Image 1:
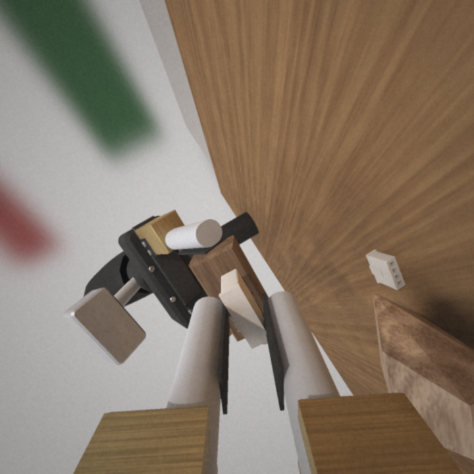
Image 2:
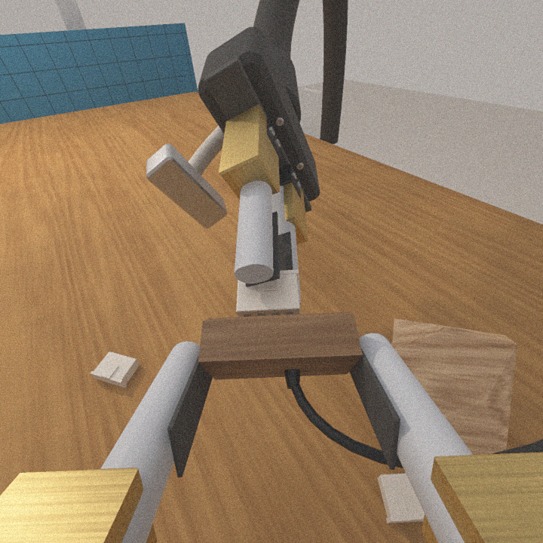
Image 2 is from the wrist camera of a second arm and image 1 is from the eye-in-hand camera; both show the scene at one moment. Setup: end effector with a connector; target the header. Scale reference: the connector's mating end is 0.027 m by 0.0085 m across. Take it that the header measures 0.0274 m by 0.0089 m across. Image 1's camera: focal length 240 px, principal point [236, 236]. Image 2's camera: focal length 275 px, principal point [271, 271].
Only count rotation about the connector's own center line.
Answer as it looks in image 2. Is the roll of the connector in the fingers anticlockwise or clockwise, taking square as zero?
clockwise
